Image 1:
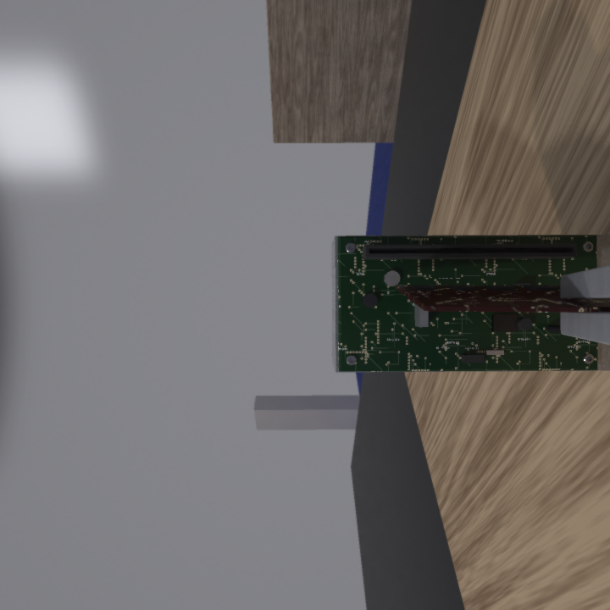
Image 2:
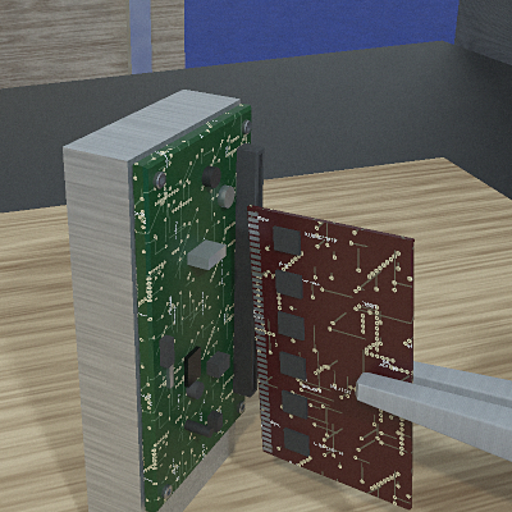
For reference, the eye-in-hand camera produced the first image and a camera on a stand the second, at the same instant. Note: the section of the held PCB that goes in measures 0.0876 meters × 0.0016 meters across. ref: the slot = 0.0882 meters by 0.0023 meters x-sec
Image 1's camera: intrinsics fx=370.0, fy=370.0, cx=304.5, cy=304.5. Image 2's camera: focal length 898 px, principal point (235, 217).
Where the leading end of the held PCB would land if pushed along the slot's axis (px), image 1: (494, 287)
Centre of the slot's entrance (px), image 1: (471, 250)
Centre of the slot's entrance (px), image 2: (257, 279)
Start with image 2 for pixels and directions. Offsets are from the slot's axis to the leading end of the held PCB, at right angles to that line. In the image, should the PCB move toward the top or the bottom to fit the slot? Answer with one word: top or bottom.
top
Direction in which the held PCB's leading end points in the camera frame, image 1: [0.09, -0.16, 0.98]
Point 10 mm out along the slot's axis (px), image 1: (482, 246)
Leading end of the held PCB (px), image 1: (504, 286)
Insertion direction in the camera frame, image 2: [-0.88, -0.21, 0.42]
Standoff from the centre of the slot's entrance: 8.1 mm
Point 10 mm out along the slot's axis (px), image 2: (284, 286)
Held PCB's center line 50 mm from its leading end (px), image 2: (398, 378)
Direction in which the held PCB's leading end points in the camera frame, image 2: [-0.79, -0.17, 0.58]
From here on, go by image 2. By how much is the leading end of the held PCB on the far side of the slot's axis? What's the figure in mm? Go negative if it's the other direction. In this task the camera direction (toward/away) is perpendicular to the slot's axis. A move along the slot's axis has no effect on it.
-8.0
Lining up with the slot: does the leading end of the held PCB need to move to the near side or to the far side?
Far side
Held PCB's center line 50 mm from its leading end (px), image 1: (583, 307)
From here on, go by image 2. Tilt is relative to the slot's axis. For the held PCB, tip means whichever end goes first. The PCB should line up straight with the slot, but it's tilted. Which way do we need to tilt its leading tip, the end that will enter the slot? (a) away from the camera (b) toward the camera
b
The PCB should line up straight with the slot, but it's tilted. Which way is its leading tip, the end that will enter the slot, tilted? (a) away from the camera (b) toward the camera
a
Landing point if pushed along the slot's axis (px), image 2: (234, 328)
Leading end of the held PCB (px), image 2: (256, 334)
